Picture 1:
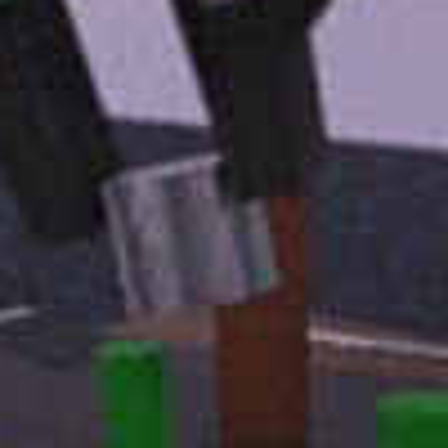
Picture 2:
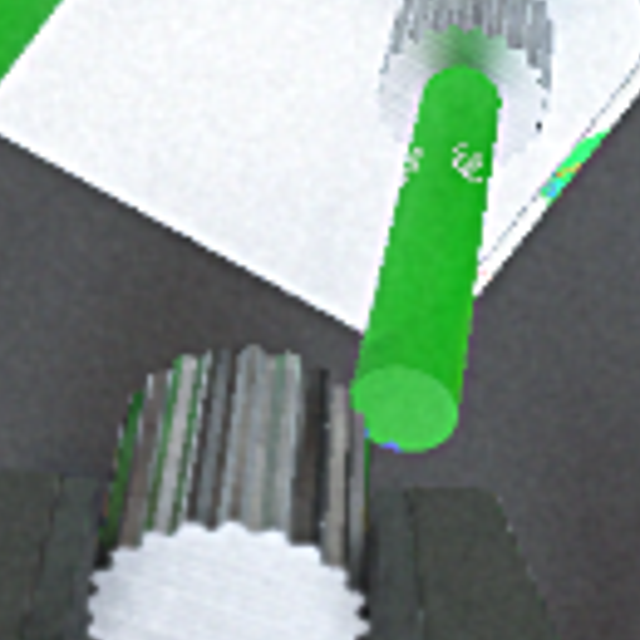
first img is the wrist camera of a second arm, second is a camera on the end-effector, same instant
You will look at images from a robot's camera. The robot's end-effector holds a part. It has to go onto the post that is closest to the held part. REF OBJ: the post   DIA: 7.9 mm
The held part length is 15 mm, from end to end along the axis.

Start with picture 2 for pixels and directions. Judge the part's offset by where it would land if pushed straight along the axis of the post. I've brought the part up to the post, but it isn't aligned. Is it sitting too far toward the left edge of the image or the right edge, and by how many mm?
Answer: The left edge, 10 mm

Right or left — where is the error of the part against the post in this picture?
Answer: Left

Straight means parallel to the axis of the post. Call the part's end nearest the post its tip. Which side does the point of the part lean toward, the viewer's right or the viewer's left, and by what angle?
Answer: The viewer's left, 8°

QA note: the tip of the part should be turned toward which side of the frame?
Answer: Right

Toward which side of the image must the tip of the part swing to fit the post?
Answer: Right
